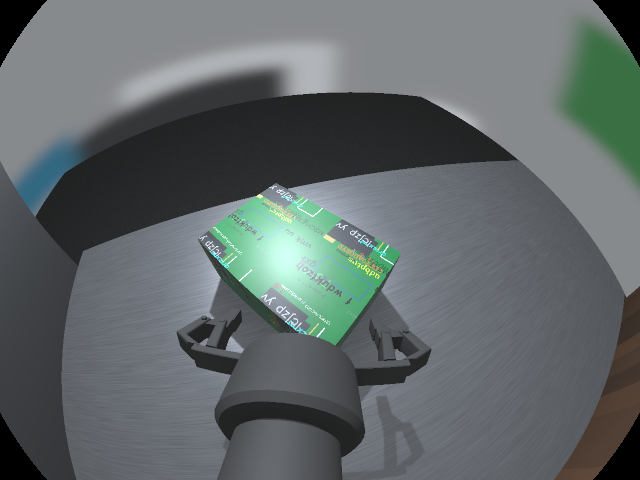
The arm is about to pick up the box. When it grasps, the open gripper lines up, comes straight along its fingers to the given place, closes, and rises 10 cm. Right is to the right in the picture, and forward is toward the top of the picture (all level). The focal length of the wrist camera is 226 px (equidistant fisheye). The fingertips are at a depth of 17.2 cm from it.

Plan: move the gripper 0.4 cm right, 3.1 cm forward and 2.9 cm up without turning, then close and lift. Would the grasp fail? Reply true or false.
true

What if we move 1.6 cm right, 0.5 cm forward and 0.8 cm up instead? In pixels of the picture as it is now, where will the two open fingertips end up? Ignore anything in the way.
(258, 307) and (390, 313)

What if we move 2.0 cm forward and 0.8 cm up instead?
(242, 289) and (369, 297)

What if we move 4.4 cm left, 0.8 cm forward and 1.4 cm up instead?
(191, 295) and (315, 308)

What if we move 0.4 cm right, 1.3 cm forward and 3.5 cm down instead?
(257, 315) and (365, 321)

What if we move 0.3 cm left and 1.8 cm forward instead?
(242, 295) and (364, 303)

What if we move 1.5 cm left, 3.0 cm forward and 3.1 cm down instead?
(240, 297) and (344, 304)

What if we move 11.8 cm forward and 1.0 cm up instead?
(261, 207) and (357, 211)

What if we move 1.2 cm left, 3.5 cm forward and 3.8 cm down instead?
(245, 296) and (346, 303)
